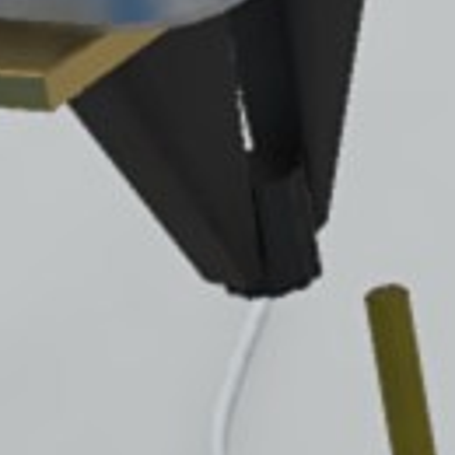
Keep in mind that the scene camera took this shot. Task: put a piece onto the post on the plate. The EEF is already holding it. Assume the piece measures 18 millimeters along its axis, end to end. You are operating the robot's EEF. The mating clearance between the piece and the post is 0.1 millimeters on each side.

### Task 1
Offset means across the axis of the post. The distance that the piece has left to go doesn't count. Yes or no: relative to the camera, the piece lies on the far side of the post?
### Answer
Yes

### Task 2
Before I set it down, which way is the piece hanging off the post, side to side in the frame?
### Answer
Left

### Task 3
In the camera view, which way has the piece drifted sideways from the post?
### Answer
To the left
